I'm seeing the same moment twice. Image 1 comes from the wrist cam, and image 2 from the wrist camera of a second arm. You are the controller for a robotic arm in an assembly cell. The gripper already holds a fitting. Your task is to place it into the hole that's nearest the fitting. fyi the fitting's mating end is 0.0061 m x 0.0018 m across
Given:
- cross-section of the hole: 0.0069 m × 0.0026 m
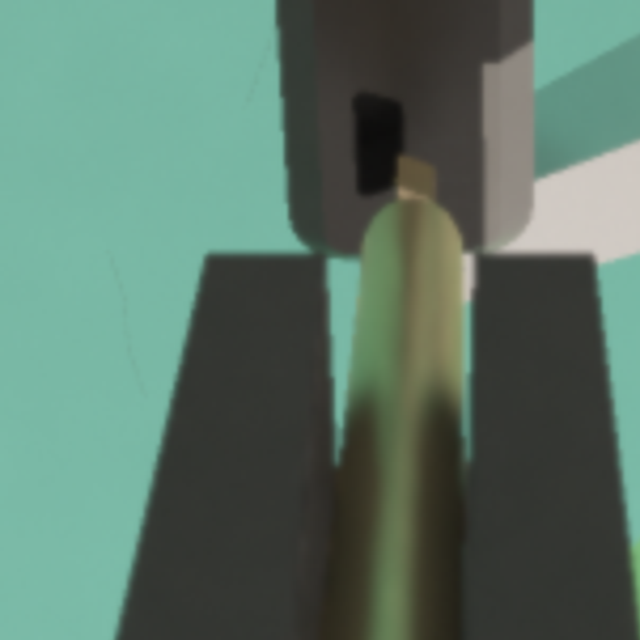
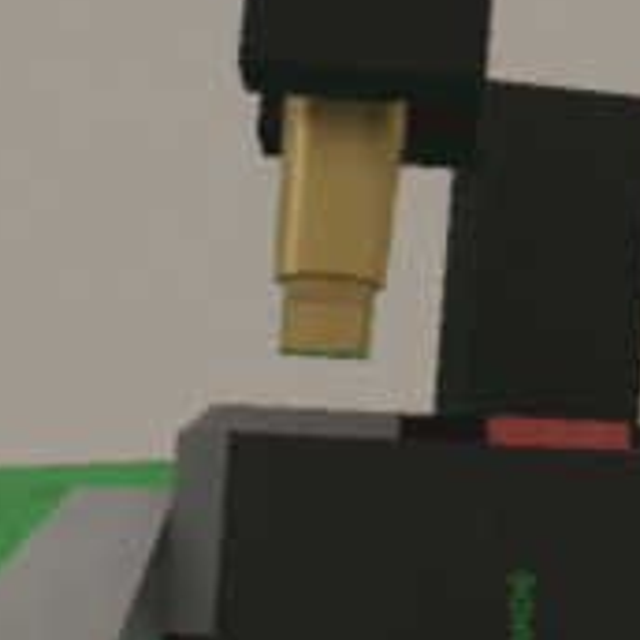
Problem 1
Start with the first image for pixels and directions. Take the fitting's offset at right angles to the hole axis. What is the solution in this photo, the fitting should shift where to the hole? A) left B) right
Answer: A
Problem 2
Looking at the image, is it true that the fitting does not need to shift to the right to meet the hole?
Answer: Yes
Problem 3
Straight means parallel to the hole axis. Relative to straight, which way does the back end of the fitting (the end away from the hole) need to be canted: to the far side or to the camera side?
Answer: Far side
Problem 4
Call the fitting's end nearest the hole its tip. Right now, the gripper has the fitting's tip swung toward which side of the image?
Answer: Right
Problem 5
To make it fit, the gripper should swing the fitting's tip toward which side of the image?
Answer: Left
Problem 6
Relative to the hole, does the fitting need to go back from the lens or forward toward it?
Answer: Forward toward the lens, 0.7 mm.
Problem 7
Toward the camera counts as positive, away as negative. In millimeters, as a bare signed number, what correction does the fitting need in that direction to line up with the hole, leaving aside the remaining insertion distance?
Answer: 0.7
